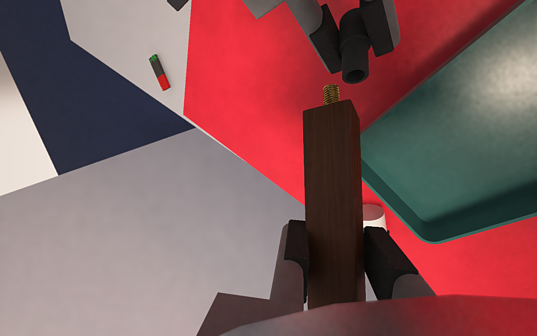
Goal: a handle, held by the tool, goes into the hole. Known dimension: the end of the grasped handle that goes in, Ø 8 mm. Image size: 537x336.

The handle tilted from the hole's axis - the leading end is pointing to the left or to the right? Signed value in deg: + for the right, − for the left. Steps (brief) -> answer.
Leading end at (330, 88)
50 mm back along its center line: (333, 185)
If it were straight, that would be at (329, 185)
The difference has a component of 4.3 px to the right
At about 2.32 px/mm, that's 4.3 / 2.32 = 1.9 mm
Its tail end leans asin(1.9 / 50) = 2° that way, so its leading end points to the left
Answer: -2
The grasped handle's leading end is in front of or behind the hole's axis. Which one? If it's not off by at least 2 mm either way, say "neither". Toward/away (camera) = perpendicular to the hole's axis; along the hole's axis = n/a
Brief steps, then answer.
Leading end at (330, 88), hole at (355, 76)
Gap along the axis ≈ 3.0 mm
Pushed straight in, it lands at (330, 83)
Its miss has a component of 4.0 px away from the viewer
Scale that way ≈ 1.28 px/mm
Offset = 4.0 / 1.28 = 3.1 mm
Answer: behind
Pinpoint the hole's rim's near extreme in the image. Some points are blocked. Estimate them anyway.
(355, 69)
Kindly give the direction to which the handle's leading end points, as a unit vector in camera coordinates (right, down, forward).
[0.05, -0.97, 0.25]
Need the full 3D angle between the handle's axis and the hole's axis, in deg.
2°
